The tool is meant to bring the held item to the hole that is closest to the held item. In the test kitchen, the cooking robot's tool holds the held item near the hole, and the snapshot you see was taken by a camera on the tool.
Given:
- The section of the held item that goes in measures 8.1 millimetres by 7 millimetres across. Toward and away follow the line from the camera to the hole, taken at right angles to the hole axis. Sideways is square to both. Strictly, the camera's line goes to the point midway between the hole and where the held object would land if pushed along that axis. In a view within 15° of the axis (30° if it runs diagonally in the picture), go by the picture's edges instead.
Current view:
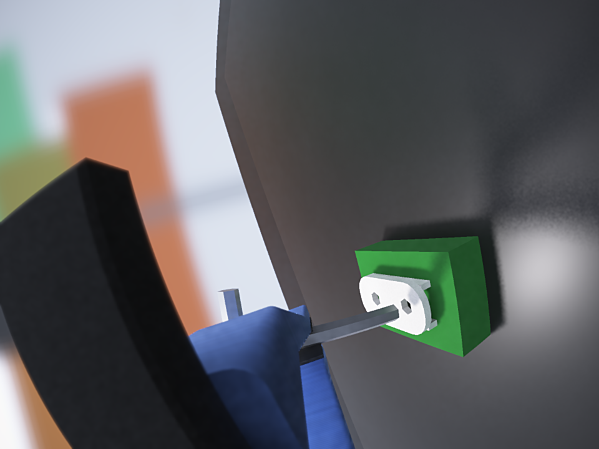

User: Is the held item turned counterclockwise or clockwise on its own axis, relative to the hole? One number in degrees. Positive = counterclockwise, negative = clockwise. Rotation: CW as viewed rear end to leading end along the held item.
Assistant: 3
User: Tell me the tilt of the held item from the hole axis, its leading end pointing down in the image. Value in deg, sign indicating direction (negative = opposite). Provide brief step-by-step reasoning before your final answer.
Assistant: Leading end at (395, 312)
30 mm back along its center line: (336, 330)
If it were straight, that would be at (338, 339)
The difference has a component of 9.7 px up in the image
At about 2.37 px/mm, that's 9.7 / 2.37 = 4.1 mm
Its rear end leans asin(4.1 / 30) = 8° that way, so its leading end points down in the image
Final answer: 8
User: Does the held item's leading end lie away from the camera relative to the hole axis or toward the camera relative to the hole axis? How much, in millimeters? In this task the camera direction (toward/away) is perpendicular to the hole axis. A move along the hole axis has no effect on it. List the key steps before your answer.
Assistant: Leading end at (395, 312), hole at (406, 306)
Gap along the axis ≈ 8.5 mm
Pushed straight in, it lands at (409, 304)
Its miss has a component of 3.5 px toward the camera
Scale that way ≈ 1.15 px/mm
Offset = 3.5 / 1.15 = 3.0 mm
Final answer: Toward, 3.0 mm
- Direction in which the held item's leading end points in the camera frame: [0.94, -0.12, 0.31]
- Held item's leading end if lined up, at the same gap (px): (392, 313)
